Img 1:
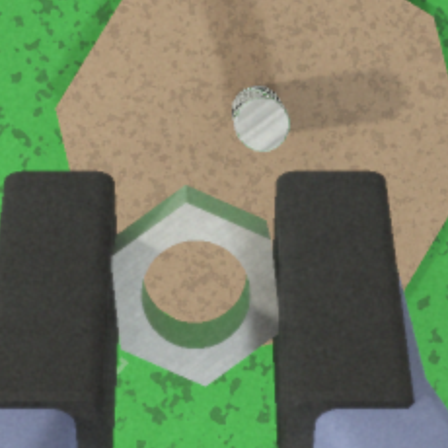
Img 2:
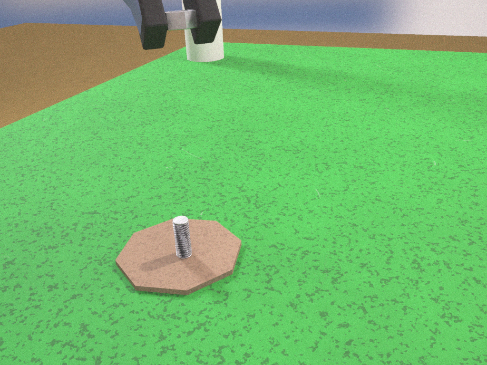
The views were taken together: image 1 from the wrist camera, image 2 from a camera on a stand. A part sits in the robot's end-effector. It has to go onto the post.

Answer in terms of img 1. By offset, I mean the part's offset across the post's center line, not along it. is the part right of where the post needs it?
no
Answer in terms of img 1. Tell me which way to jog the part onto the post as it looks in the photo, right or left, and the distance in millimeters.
Right, 9.5 millimeters
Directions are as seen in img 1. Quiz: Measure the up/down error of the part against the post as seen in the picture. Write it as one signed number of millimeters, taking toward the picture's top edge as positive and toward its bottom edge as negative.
-3.3 mm
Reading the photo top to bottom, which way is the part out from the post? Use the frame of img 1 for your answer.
Toward the bottom
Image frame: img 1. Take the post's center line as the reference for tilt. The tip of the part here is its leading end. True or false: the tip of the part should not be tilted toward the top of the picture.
True
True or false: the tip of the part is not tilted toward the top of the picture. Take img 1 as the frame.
False
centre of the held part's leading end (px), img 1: (194, 271)
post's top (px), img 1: (262, 124)
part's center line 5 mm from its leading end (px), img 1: (195, 288)
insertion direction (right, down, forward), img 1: [0.00, 0.06, 1.00]
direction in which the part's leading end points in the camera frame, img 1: [-0.01, -0.02, 1.00]
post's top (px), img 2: (180, 219)
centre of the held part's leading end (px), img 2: (180, 28)
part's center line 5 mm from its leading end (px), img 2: (178, 15)
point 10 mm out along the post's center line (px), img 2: (178, 201)
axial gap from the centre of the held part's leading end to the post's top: 89.0 mm
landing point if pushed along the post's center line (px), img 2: (197, 212)
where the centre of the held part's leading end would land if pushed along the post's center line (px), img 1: (195, 147)
